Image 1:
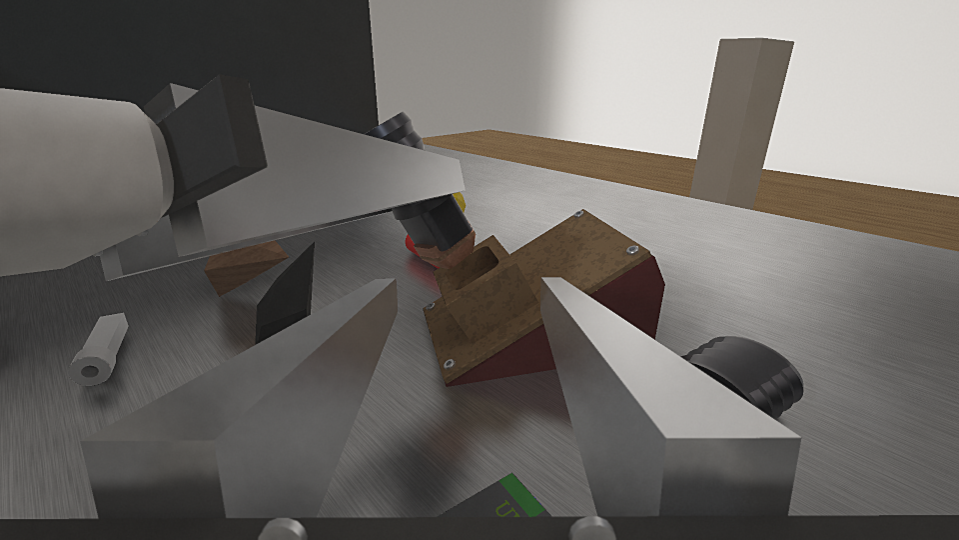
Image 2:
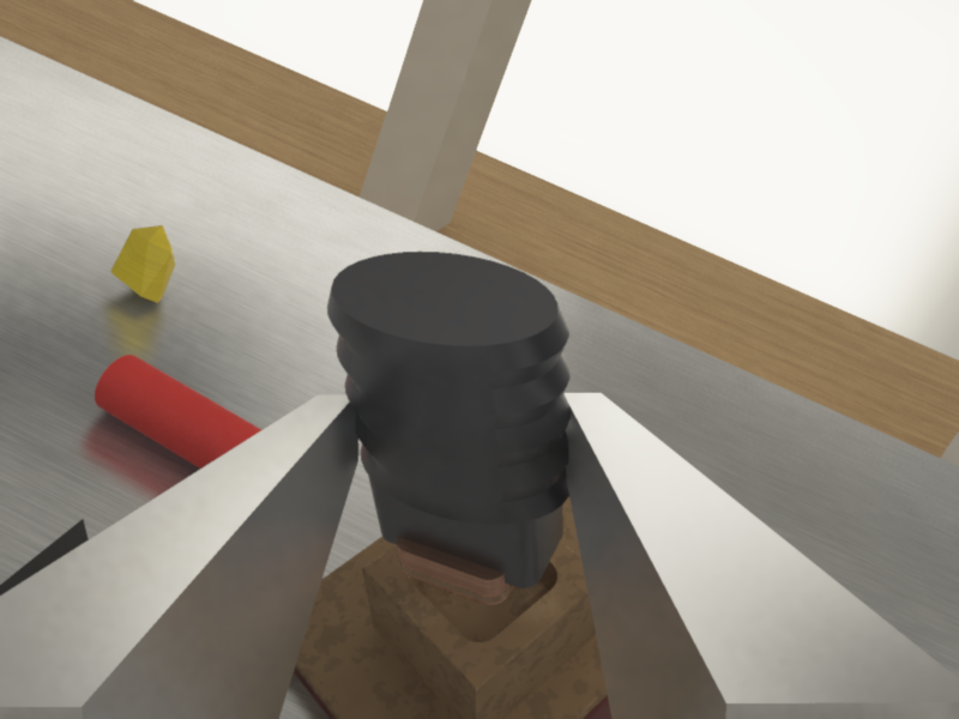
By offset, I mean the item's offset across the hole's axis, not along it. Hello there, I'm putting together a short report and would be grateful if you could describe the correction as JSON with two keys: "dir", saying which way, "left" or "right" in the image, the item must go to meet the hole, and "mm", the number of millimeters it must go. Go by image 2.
{"dir": "right", "mm": 1.4}

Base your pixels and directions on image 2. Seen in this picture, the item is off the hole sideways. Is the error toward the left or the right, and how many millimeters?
Toward the left, 1.4 mm

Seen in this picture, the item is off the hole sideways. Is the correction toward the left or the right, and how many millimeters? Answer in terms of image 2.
Toward the right, 1.4 mm

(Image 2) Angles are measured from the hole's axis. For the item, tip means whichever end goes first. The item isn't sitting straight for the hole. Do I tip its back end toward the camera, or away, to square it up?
Toward

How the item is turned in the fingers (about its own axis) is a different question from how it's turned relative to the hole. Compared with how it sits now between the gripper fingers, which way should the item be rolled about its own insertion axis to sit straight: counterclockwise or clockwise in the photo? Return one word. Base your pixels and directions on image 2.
counterclockwise

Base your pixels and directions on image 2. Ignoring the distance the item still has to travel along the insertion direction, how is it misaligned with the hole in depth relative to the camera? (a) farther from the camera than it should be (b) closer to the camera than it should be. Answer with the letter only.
b

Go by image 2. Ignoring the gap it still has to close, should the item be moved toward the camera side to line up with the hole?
No

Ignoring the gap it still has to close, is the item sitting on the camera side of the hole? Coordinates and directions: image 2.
Yes

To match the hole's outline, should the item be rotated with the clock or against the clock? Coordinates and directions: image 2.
with

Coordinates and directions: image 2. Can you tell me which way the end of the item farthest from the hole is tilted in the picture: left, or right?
Left
